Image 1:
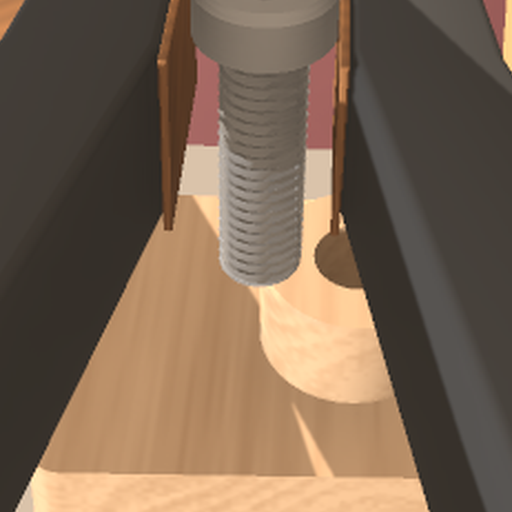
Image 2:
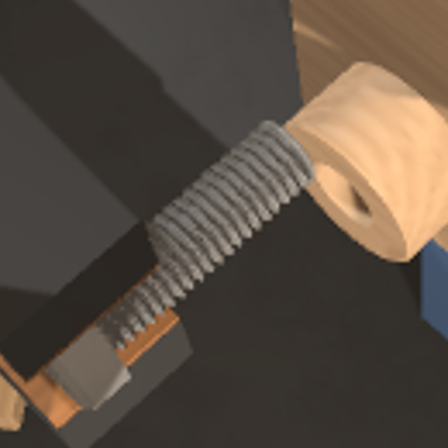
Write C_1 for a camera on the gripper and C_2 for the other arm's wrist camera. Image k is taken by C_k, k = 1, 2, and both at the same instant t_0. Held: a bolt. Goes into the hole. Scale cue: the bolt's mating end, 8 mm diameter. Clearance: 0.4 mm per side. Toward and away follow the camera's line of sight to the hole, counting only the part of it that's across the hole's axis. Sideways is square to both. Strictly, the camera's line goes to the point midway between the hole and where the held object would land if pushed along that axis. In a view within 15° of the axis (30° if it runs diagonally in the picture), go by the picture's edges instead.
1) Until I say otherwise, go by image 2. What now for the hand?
Shift the bolt 7.1 mm down in the image and 7.4 mm farther from the camera. Then guide it straight in.
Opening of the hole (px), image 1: (358, 256)
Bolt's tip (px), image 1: (260, 258)
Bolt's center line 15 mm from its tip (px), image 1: (263, 138)
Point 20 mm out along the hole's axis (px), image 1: (370, 99)
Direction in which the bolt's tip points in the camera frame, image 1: [-0.08, 0.84, 0.54]
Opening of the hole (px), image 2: (343, 195)
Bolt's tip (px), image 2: (290, 149)
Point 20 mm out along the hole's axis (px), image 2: (203, 322)
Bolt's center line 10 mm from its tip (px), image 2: (216, 214)
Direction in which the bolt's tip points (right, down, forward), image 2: [0.69, -0.61, 0.40]
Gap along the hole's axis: 3.2 mm
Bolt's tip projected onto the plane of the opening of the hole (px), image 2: (313, 129)
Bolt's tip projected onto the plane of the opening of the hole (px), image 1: (260, 281)
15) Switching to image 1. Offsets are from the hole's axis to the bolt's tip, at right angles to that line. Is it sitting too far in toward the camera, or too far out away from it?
Too far in toward the camera
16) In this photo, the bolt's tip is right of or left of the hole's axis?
Left
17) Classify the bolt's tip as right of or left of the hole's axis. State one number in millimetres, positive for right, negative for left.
-9.5
